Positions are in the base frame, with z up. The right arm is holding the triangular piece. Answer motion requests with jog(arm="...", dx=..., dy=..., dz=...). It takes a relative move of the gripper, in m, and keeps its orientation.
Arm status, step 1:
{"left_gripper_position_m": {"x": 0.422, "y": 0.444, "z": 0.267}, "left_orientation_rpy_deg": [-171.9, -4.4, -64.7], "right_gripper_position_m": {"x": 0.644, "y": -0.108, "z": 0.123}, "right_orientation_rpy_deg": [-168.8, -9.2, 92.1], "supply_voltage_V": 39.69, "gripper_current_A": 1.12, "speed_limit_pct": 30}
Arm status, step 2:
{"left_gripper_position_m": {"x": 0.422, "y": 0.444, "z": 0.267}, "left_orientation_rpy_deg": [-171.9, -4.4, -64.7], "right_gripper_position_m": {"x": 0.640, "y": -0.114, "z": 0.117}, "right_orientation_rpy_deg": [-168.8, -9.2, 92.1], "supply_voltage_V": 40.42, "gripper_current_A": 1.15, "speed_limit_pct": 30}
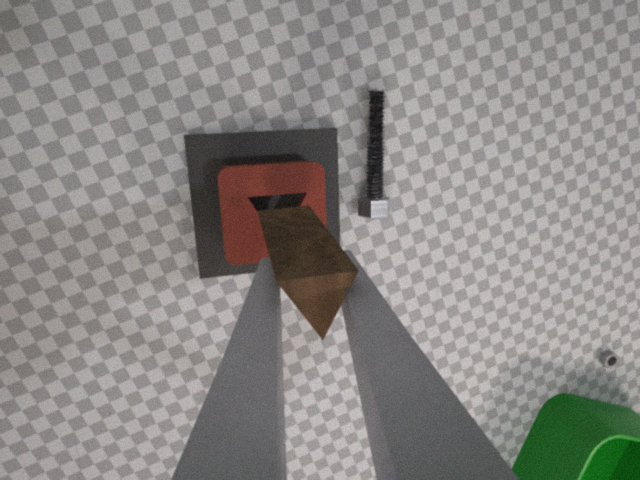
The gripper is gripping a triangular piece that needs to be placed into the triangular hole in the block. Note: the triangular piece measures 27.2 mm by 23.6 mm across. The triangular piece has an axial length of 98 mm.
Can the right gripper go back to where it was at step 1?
jog(arm="right", dx=0.004, dy=0.006, dz=0.006)
